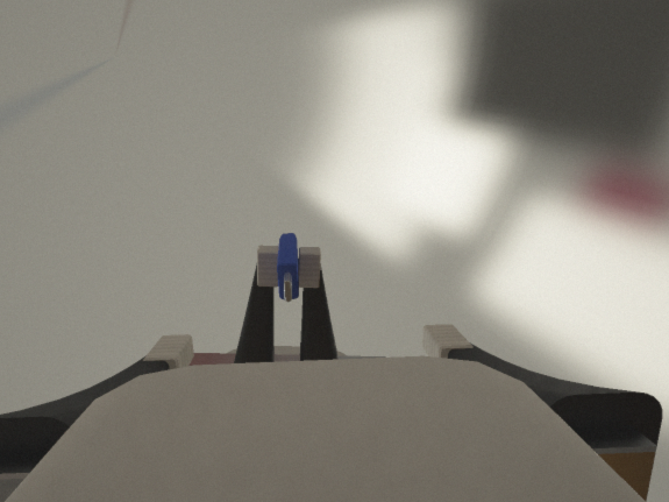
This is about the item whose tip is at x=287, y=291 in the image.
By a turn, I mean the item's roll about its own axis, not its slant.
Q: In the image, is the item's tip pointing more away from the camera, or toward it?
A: Toward
